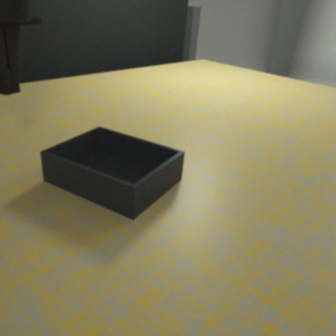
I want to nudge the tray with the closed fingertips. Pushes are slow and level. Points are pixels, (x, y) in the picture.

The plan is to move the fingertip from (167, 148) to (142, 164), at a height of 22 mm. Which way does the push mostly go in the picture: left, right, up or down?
left

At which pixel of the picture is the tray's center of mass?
(113, 170)

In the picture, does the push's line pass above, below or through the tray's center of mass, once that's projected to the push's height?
Below it

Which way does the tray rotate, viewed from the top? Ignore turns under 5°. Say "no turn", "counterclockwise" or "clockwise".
clockwise
